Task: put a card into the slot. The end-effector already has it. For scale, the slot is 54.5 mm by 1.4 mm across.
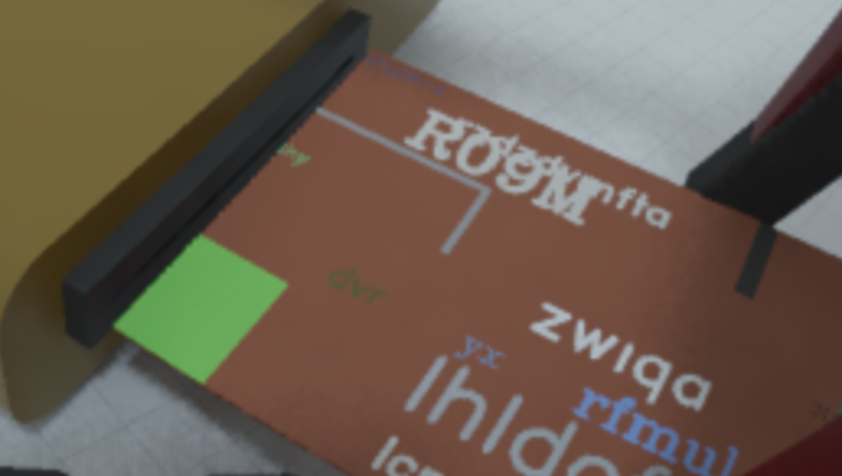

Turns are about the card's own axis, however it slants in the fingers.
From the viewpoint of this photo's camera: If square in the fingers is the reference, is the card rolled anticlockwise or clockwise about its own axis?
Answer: Anticlockwise
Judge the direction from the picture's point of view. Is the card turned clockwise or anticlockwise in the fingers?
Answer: Anticlockwise
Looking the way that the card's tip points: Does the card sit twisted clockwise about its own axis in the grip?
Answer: No
